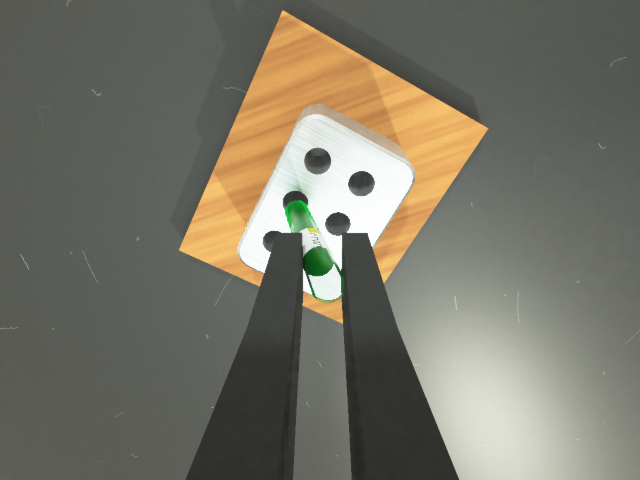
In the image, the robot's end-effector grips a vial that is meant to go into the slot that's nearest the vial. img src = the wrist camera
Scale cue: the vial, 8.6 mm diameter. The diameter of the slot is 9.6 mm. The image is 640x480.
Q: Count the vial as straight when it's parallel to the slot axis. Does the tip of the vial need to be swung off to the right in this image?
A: Yes.
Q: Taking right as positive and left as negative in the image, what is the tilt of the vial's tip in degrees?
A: -11°
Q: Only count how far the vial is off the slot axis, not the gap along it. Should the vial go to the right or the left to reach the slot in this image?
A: The left
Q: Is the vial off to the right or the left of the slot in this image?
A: The right
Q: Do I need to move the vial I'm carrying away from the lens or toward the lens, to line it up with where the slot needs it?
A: I need to move it toward the lens.
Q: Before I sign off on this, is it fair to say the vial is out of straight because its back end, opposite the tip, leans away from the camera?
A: No
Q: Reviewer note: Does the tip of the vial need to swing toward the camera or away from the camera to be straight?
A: The tip needs to swing 5° toward the camera.
